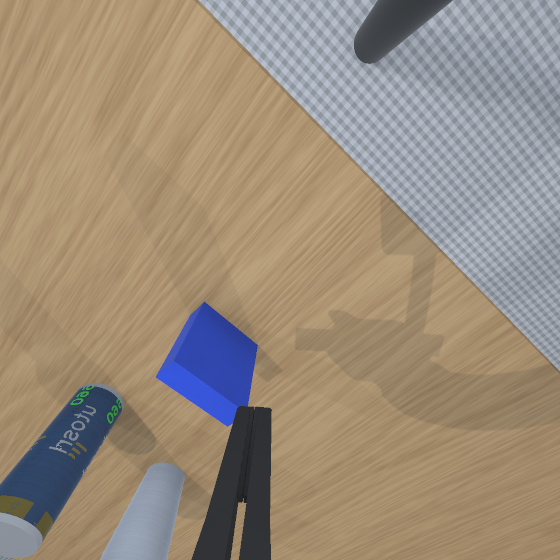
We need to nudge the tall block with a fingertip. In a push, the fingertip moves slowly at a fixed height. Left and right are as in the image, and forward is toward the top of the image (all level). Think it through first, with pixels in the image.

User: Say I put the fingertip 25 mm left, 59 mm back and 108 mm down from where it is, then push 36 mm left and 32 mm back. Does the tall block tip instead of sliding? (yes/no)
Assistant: Center of mass: (215, 358)
Path: (240, 351) to (199, 381)
The push is 57 mm up, and the edge of the base is 11 mm past the center of mass.
Tipping takes table friction over about 0.2, and most tables have more.
Answer: yes
